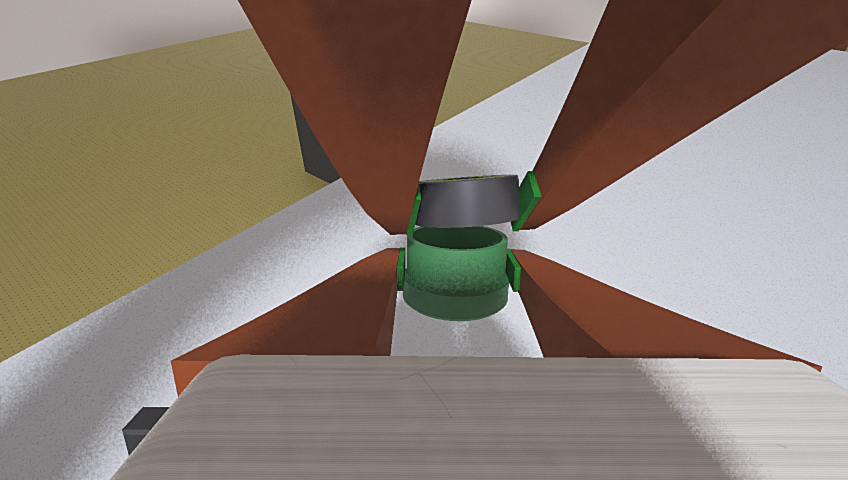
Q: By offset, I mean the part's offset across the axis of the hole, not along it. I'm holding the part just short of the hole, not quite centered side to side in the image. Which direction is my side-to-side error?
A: Rightward.

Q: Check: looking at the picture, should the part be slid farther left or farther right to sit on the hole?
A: Farther left

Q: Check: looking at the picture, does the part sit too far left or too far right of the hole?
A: Too far right

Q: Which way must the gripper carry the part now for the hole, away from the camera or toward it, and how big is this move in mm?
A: Away from the camera, 19.4 mm.

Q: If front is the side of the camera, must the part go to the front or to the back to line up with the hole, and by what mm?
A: To the back, 19.4 mm.

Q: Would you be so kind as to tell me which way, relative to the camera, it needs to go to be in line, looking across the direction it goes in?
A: Away from the camera

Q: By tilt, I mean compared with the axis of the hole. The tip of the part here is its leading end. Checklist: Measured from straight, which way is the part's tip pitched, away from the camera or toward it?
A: The tip is pitched 6° toward the camera.

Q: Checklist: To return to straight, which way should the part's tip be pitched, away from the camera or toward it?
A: The tip should be pitched 6° away from the camera.

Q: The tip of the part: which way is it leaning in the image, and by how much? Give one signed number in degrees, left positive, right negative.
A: -6°

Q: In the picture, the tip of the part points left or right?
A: right
